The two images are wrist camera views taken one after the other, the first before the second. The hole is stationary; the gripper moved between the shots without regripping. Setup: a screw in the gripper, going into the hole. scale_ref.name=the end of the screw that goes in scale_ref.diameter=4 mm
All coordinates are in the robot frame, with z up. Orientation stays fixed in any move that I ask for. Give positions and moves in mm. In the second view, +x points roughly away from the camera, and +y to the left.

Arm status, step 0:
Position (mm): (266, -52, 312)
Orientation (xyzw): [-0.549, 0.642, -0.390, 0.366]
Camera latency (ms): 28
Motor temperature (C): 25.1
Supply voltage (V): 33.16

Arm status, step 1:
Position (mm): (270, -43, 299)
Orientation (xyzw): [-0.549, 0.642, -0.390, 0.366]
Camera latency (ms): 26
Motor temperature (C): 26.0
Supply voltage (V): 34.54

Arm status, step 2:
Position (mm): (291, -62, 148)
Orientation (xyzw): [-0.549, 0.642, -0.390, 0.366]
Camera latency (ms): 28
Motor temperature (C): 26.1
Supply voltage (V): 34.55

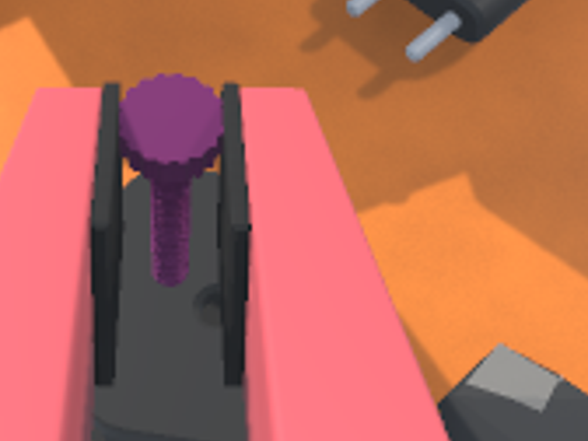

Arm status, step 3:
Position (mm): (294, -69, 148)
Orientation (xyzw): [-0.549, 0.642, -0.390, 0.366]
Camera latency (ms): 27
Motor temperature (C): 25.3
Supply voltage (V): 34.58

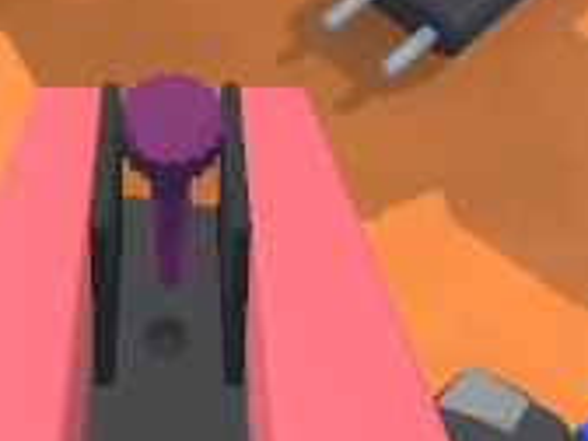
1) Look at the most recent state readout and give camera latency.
27 ms
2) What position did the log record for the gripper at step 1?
(270, -43, 299)
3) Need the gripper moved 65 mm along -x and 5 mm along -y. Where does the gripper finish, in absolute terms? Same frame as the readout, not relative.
(229, -74, 148)
